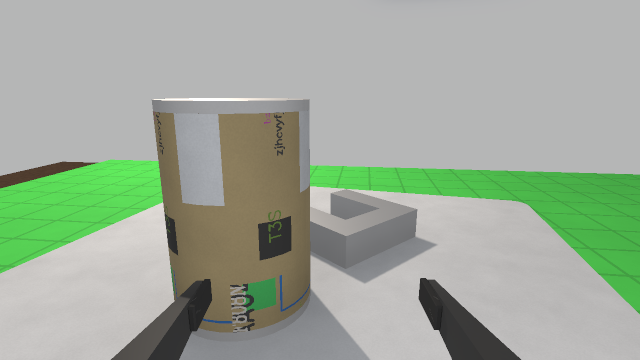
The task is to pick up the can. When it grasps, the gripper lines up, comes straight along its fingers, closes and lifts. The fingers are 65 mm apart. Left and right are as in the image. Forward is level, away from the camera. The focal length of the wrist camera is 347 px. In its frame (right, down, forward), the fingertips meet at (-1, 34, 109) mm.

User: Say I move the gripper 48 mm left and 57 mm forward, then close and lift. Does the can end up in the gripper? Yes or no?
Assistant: No

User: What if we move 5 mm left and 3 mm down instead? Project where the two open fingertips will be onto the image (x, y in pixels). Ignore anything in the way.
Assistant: (197, 296) and (403, 295)

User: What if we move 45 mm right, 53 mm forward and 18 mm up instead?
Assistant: (345, 187) and (489, 187)

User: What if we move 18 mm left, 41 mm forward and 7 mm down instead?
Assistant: (200, 251) and (350, 251)

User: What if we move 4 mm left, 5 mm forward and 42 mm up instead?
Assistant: (193, 153) and (411, 153)

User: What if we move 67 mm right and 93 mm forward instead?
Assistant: (377, 199) and (489, 199)

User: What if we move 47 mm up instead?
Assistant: (199, 139) and (430, 139)
